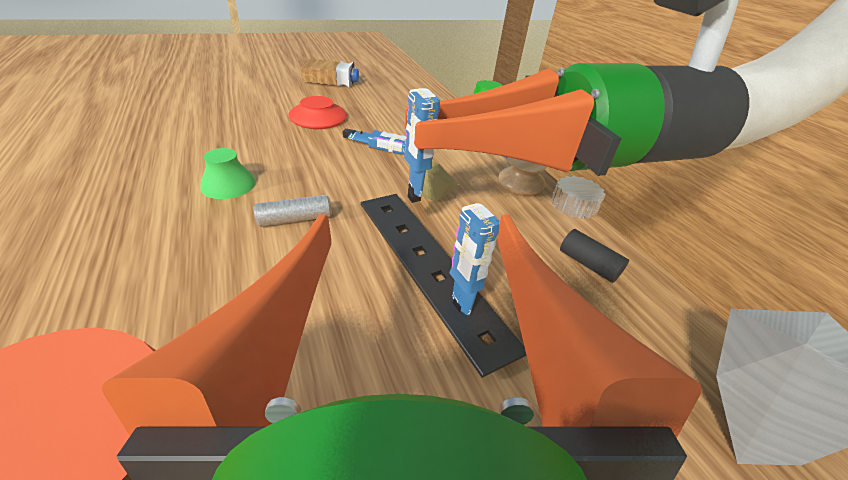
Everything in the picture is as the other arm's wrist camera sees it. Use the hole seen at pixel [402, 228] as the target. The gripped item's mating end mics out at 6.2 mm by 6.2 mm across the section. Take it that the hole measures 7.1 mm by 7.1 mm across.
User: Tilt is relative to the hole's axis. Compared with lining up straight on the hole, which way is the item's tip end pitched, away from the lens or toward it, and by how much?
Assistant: Away from the lens, 4°
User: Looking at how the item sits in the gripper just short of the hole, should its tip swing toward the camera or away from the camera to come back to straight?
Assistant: Its tip should swing 4° toward the camera.
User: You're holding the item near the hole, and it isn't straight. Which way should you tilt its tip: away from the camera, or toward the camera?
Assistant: toward
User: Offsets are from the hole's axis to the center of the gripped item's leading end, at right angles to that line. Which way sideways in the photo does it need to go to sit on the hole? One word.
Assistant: left
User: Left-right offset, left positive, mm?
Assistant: -6 mm
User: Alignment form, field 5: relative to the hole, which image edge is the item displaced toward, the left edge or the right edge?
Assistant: Right edge
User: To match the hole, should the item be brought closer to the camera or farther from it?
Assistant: Closer
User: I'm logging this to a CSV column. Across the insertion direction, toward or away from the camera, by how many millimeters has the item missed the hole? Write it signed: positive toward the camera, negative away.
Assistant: -6
